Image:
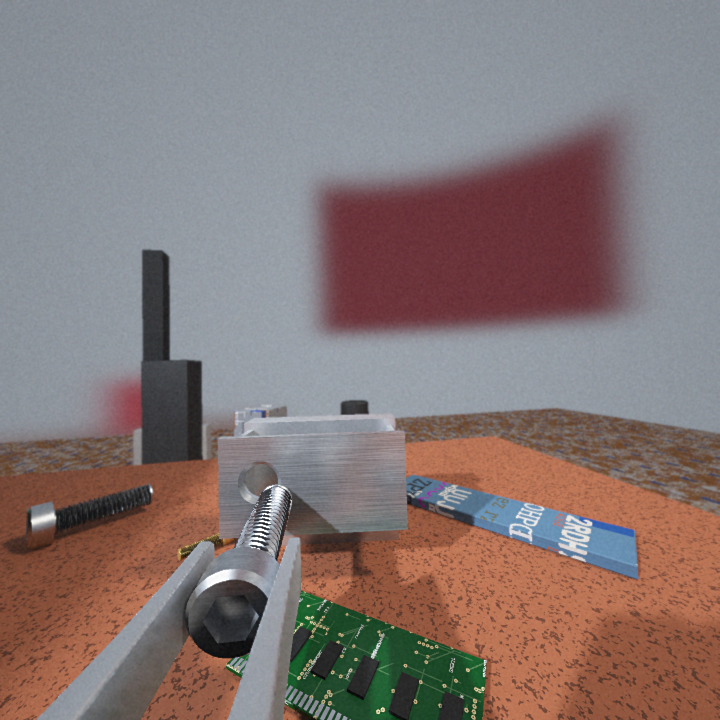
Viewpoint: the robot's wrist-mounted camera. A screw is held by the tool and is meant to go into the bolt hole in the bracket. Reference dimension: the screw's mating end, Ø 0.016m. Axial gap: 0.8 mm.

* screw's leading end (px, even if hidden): [276, 500]
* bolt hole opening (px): [259, 482]
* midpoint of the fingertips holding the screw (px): [252, 562]
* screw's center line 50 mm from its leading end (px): [244, 582]
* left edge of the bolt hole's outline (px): [242, 483]
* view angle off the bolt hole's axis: 26°
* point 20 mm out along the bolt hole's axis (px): [244, 501]
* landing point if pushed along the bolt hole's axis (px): [276, 499]
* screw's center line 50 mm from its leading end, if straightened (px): [234, 572]
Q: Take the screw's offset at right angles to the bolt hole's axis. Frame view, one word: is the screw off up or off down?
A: down
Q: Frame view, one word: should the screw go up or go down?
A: up
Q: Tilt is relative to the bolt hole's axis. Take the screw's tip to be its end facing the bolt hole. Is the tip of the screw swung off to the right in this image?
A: No.
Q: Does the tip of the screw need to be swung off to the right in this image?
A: Yes.
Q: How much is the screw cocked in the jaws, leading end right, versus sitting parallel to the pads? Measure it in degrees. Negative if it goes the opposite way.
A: -4
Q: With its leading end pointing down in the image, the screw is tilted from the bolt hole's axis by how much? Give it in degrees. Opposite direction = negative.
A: -4
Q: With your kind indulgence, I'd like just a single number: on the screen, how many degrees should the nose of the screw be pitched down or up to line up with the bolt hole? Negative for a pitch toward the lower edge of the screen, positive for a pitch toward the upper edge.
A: -4°
